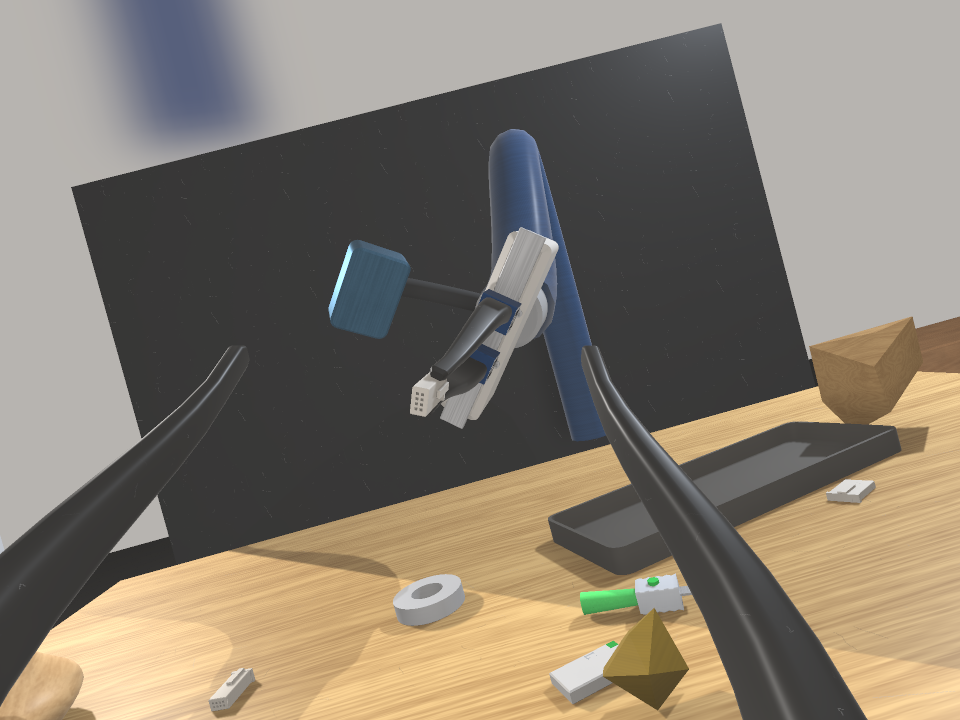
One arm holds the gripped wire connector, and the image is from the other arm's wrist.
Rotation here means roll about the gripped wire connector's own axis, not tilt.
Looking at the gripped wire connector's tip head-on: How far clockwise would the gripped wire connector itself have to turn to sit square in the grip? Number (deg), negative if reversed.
15

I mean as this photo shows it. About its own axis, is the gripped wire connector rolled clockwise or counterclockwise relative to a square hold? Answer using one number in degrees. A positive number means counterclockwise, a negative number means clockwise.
15

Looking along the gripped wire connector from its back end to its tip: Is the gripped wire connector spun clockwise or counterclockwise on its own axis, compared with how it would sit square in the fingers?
clockwise

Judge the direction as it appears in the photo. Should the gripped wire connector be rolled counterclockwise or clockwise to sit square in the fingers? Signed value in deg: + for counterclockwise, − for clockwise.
-15
